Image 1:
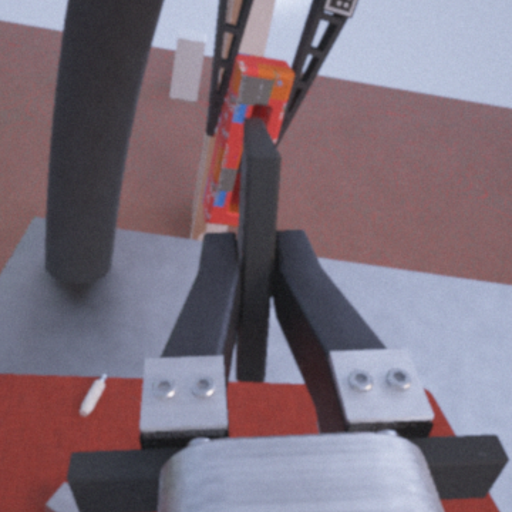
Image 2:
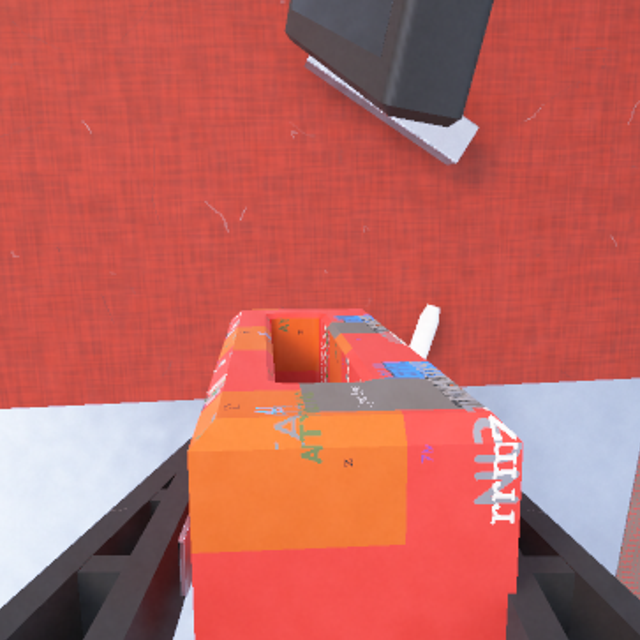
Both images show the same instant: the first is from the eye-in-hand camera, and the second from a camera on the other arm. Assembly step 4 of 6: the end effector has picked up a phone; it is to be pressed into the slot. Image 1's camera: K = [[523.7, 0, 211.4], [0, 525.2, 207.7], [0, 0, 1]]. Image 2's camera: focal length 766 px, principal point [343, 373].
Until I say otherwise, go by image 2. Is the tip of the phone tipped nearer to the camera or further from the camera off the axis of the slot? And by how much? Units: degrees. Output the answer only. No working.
further, 17°
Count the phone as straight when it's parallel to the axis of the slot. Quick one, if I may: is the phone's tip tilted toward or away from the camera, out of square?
Away
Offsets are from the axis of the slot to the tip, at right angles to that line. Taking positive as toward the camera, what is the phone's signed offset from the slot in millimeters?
+5.8 mm
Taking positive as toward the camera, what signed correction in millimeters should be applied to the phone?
-5.8 mm
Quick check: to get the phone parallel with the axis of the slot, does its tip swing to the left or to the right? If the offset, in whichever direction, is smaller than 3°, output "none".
right
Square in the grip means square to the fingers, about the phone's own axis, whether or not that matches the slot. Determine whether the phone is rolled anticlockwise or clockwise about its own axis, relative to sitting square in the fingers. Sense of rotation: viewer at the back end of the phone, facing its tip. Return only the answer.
clockwise
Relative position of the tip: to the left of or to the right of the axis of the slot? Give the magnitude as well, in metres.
right, 0.0066 m
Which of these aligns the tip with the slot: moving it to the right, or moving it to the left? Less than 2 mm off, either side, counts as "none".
left
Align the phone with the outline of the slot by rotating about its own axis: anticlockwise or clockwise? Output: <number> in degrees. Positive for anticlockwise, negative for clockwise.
-8
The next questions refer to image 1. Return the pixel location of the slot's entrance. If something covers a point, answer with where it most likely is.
[248, 163]
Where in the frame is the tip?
[249, 187]
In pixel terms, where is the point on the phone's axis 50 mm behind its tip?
[251, 212]
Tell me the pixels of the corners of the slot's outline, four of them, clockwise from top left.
[253, 104], [272, 107], [243, 215], [227, 213]
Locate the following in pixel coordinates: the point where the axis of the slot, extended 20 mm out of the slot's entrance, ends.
[253, 181]
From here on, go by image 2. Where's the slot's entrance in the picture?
[304, 337]
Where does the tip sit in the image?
[349, 72]
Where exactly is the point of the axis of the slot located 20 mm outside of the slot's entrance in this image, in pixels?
[303, 206]
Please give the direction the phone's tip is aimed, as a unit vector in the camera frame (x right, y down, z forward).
[-0.21, 0.87, 0.45]
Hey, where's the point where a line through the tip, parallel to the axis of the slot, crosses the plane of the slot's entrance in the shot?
[348, 342]
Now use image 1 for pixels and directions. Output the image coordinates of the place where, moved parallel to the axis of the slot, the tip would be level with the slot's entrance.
[240, 152]
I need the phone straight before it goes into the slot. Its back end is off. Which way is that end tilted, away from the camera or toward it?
Toward the camera.
